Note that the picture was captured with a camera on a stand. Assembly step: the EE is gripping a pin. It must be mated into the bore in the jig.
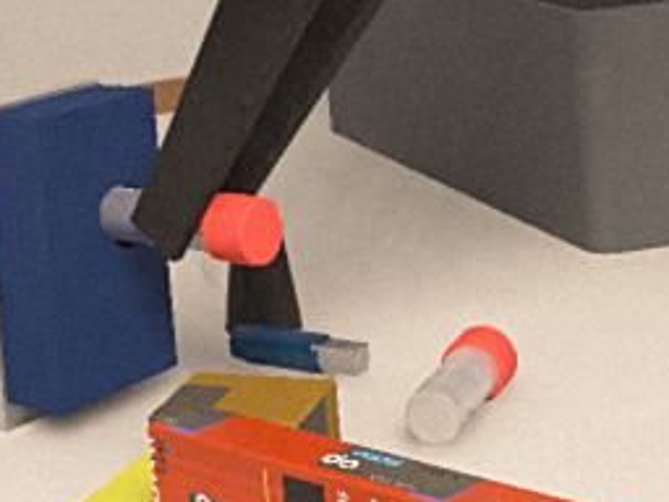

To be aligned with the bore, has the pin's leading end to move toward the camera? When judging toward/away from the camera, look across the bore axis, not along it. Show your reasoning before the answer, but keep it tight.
Tip at [117, 213], bore at [129, 216]
Gap along the axis ≈ 0.3 mm
Pushed straight in, it lands at [116, 212]
Its miss has a component of 13.1 px toward the camera
Scale that way ≈ 2.44 px/mm
Offset = 13.1 / 2.44 = 5.4 mm
Final answer: no

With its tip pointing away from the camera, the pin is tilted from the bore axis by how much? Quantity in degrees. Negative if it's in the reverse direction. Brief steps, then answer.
If it were straight, the pin would be seen about 49° from end-on
It's seen about 48° from end-on
Its back end leans 49 - 48 = 1° toward the camera, so its tip points away from the camera
Final answer: 1

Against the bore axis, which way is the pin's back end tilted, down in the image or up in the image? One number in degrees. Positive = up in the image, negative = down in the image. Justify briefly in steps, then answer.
Tip at [117, 213]
30 mm back along its center line: [204, 224]
If it were straight, that would be at [206, 223]
The difference has a component of 0.8 px down in the image
At about 3.96 px/mm, that's 0.8 / 3.96 = 0.2 mm
Its back end leans asin(0.2 / 30) = 0° that way
Final answer: 0

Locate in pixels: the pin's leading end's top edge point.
[120, 187]

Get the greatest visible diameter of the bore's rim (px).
64

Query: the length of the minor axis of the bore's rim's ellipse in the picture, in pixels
41

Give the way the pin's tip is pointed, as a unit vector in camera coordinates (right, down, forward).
[-0.69, 0.02, 0.72]

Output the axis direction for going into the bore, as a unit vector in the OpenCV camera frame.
[-0.71, 0.02, 0.71]

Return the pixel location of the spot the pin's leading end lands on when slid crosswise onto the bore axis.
[130, 216]

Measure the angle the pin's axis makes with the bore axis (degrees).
1
